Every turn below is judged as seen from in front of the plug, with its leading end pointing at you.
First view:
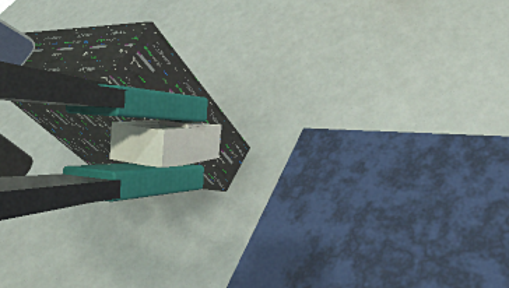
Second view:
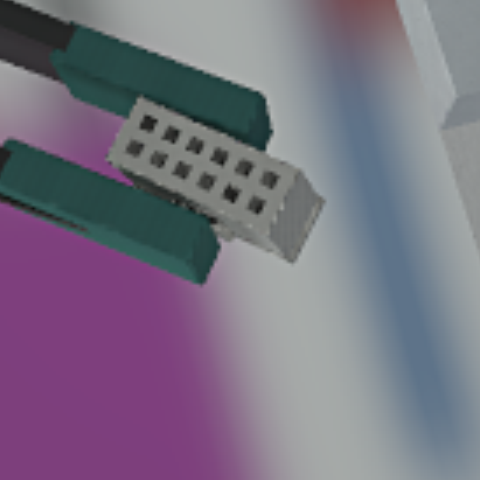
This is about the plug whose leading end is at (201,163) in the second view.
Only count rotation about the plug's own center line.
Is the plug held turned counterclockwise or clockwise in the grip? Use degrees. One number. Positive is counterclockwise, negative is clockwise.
-5
